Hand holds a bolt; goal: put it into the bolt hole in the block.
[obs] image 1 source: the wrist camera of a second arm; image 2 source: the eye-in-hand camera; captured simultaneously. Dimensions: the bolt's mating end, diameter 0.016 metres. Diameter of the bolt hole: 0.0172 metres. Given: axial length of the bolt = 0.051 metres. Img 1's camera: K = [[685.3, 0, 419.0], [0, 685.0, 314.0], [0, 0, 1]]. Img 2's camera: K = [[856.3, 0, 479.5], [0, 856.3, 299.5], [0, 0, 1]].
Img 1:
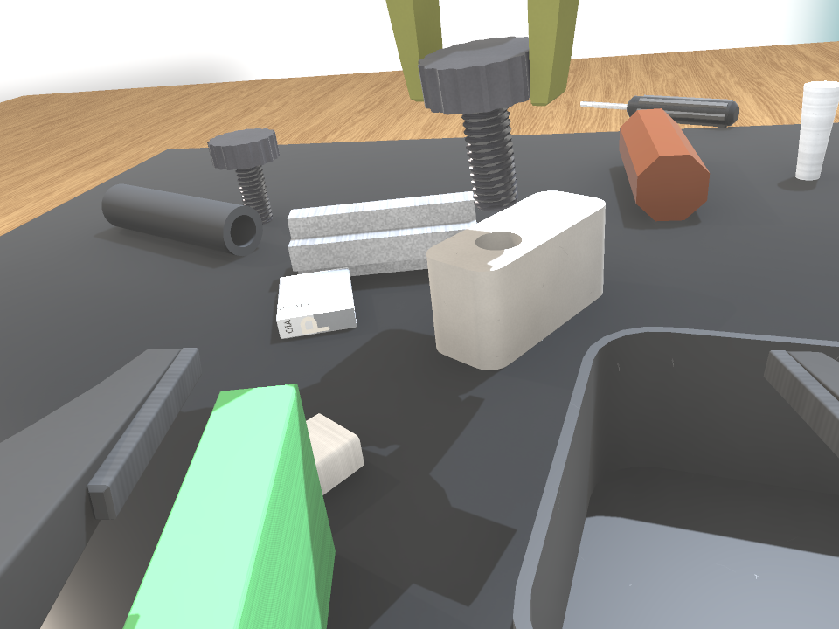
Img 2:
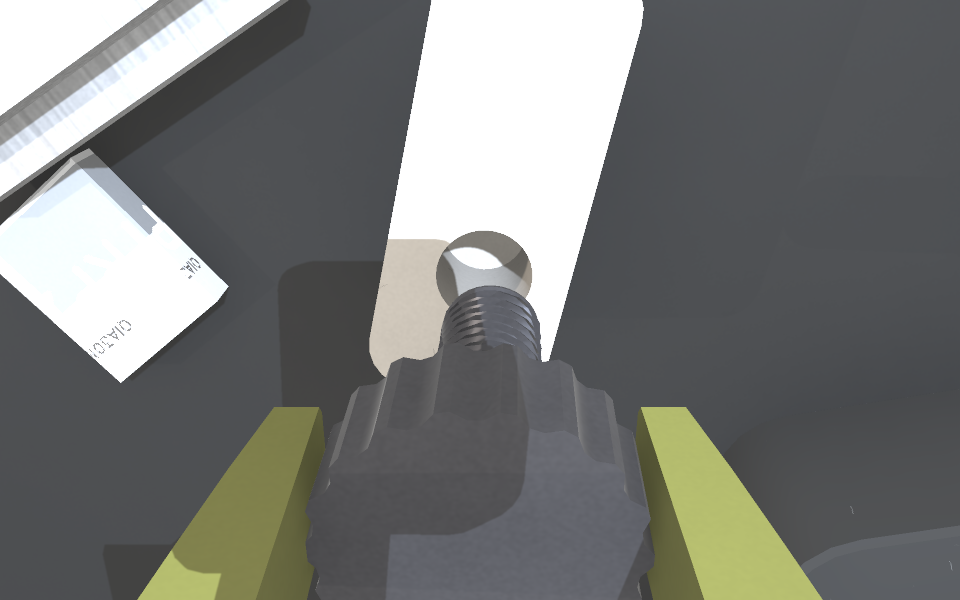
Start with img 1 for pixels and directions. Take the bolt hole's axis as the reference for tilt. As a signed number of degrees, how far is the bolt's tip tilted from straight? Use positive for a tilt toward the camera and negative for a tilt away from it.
-4°
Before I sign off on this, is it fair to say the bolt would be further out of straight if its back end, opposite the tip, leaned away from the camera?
No
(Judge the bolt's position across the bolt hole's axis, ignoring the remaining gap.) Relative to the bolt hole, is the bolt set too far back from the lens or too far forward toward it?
Too far forward toward the lens, 2.9 mm.
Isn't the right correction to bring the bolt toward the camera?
No
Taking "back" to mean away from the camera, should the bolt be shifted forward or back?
back
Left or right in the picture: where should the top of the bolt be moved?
Right
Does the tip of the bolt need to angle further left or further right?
Further left
